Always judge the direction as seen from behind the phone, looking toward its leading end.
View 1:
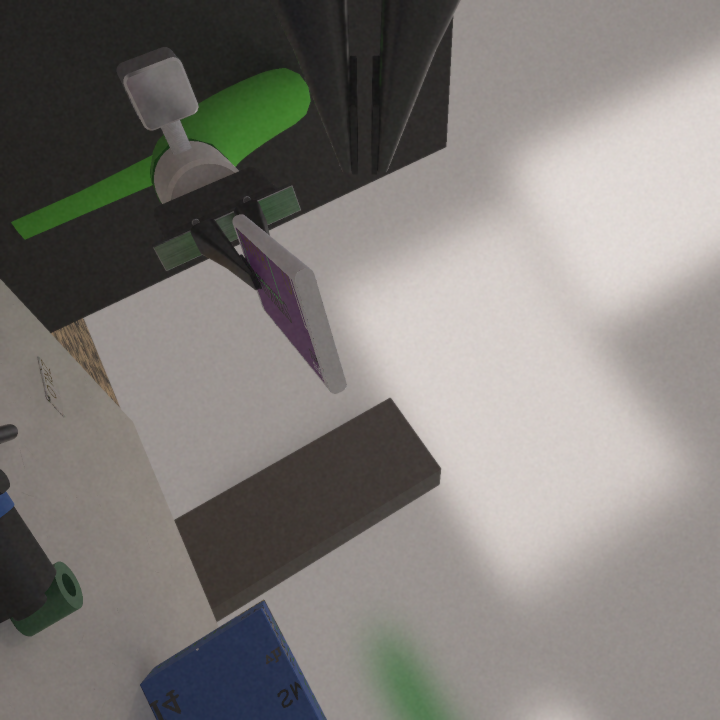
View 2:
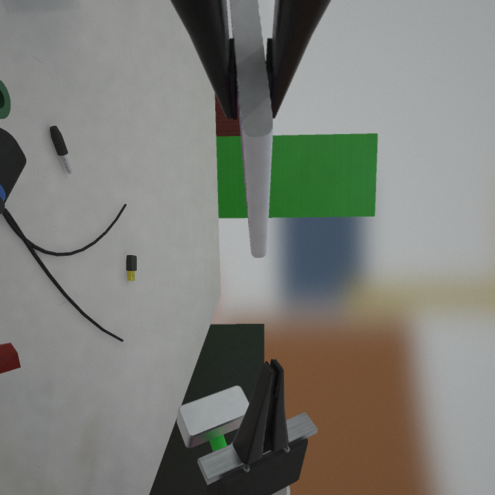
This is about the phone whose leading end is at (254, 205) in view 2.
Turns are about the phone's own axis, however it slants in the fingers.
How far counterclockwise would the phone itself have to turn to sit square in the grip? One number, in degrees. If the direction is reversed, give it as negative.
-5
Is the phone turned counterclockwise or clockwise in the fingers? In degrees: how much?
Counterclockwise, 5°
